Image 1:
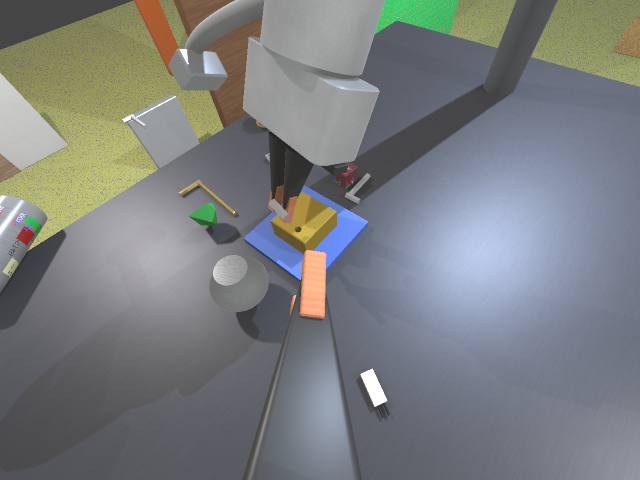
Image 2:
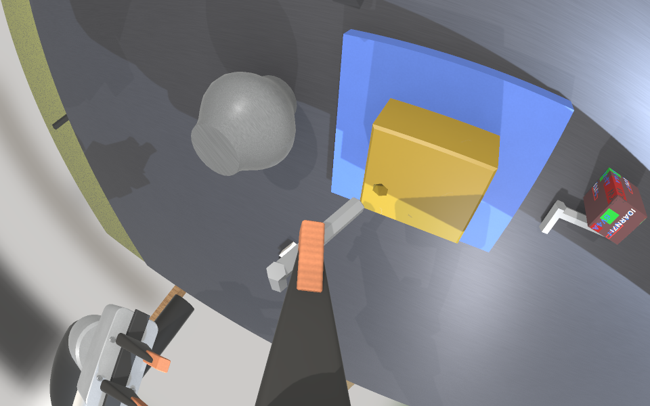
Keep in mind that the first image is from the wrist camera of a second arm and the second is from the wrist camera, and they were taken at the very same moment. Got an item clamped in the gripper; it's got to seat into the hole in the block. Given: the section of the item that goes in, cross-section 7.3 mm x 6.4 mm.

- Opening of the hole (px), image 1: (298, 229)
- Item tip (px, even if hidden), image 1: (289, 220)
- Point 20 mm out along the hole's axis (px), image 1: (295, 217)
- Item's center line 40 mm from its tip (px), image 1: (276, 206)
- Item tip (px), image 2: (358, 203)
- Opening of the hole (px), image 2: (380, 189)
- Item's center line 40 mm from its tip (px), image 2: (283, 267)
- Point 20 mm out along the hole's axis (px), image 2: (364, 220)
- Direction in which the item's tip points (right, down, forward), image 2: [0.72, -0.59, 0.38]
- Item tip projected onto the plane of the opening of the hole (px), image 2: (372, 179)
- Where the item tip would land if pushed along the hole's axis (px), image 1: (291, 230)
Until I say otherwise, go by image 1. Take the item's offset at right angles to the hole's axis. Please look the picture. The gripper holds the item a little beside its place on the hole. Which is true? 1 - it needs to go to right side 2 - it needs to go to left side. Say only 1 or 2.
1
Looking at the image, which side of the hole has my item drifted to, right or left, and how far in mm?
Left, 6.3 mm
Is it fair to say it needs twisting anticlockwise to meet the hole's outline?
Yes
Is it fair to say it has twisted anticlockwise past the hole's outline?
No
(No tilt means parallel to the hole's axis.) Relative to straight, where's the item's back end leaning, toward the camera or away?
It's leaning toward the camera.
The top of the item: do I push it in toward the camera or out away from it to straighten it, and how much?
Out away from the camera, 19 degrees
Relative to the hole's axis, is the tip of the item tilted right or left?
Right
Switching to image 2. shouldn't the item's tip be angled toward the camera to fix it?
no
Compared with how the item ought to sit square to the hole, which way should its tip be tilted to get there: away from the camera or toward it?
Away from the camera
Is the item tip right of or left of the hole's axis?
Left
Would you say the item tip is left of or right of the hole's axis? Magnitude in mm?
Left, 5.3 mm
